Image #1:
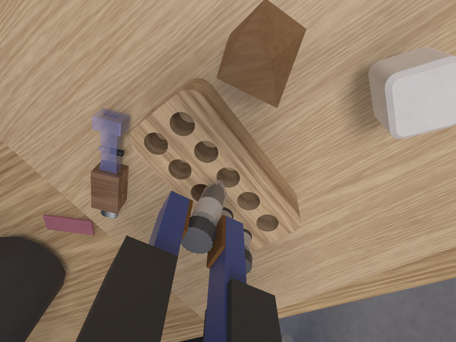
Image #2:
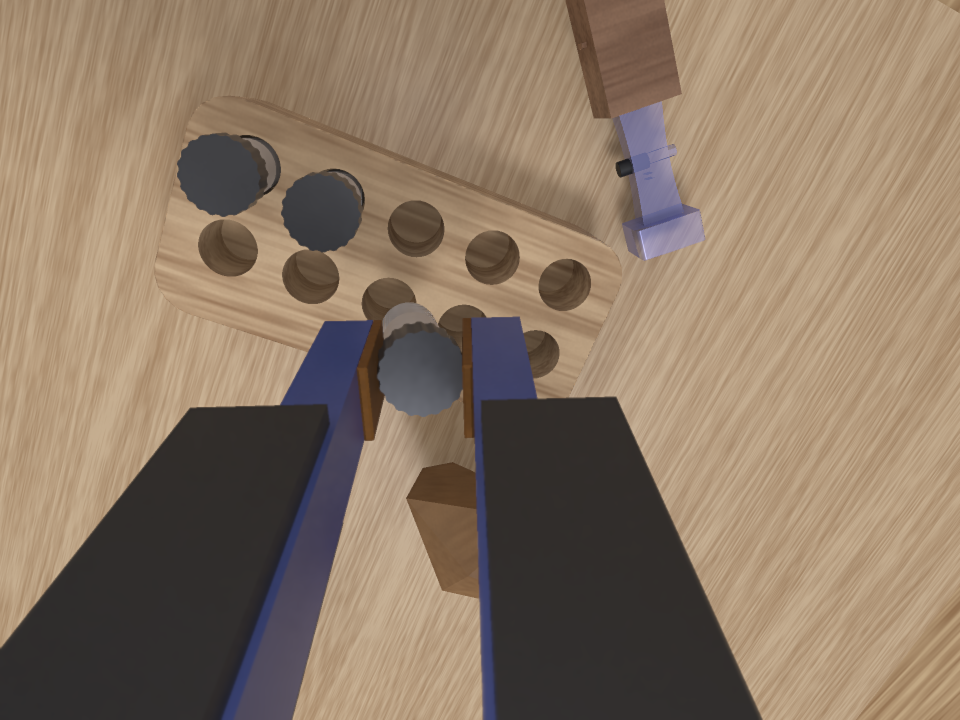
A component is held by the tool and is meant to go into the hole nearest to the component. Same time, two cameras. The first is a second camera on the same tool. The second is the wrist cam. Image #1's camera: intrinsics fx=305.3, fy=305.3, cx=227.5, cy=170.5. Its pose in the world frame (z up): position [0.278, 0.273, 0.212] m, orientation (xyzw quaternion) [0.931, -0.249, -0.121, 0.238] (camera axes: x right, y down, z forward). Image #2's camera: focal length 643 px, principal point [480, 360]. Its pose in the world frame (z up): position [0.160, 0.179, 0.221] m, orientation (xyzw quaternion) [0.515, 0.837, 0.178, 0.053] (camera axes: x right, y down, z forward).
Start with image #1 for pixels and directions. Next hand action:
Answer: Swing the component's back end 6.0° to the right and 2.9° nearer to the camera, pivoting on its tip. Shift the component 4.1 mm to the right and 2.7 mm further from the camera. Then push it straight in.
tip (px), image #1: [220, 182]
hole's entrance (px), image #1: [228, 177]
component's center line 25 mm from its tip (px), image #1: [209, 207]
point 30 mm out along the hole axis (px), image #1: [222, 205]
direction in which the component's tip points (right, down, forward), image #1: [0.22, -0.52, 0.83]
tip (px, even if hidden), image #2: [405, 319]
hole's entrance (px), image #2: [389, 304]
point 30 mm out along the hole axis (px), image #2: [384, 338]
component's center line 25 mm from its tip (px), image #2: [413, 342]
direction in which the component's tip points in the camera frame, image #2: [-0.17, -0.27, 0.95]
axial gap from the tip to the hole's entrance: 11.1 mm
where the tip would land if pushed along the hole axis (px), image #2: [406, 307]
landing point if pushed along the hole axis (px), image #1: [222, 172]
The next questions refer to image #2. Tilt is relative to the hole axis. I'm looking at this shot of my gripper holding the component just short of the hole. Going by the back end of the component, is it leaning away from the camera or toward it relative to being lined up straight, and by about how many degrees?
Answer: Toward the camera, 5.3°
